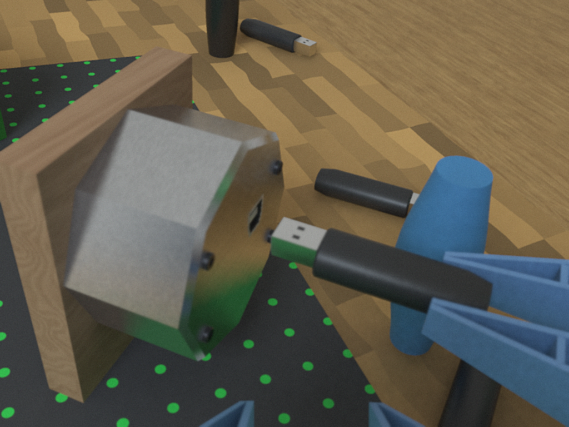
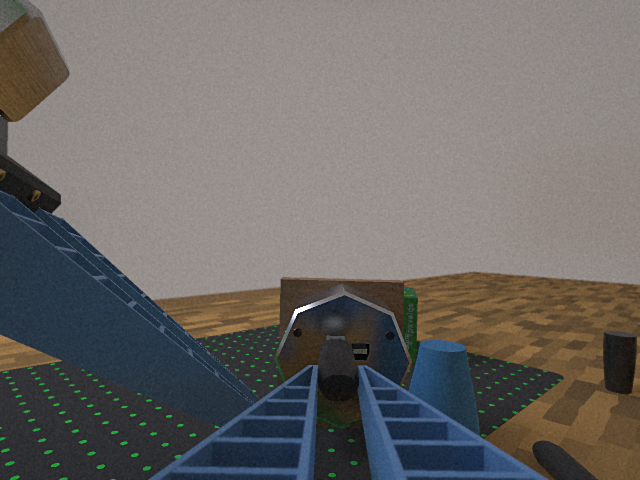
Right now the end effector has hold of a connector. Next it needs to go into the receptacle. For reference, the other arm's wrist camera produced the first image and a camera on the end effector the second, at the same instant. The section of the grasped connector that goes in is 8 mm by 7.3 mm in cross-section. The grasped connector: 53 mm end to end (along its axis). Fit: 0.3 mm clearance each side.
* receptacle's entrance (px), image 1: x=255, y=217
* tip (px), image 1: x=276, y=236
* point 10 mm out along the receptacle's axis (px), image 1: x=288, y=227
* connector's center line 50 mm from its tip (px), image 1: x=475, y=300
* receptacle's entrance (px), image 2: x=360, y=351
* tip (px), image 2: x=335, y=343
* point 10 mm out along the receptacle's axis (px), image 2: x=362, y=358
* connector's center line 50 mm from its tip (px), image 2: x=338, y=385
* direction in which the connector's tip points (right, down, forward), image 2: [0.02, -0.01, 1.00]
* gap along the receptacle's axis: 10.6 mm
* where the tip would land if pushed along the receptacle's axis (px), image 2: x=334, y=337
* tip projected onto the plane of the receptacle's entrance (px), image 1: x=237, y=224

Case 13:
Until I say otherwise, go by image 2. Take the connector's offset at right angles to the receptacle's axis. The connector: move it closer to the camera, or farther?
Farther

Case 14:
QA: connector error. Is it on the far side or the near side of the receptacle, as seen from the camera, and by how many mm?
Near side, 8.6 mm

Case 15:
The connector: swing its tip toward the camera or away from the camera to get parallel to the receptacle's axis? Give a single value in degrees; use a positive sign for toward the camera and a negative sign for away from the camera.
0
